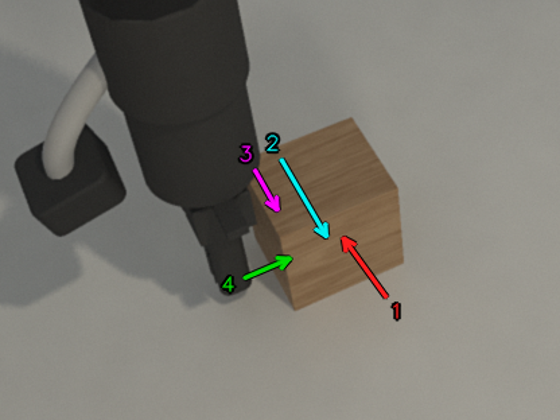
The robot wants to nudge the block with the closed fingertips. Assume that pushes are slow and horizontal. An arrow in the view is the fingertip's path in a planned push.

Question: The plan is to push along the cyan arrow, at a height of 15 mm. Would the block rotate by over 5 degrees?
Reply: No
